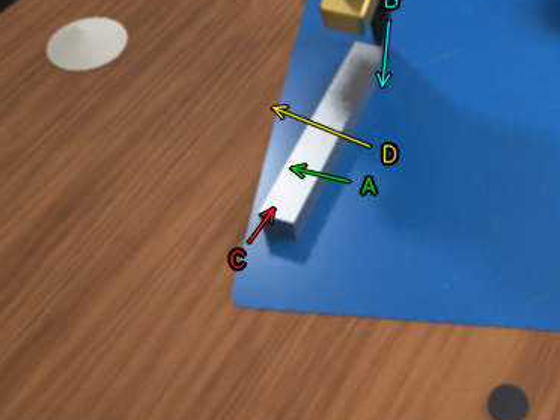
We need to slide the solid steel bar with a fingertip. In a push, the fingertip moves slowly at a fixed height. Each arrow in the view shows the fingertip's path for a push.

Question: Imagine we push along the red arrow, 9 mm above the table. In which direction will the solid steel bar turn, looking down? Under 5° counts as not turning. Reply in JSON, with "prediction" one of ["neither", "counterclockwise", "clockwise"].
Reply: {"prediction": "neither"}
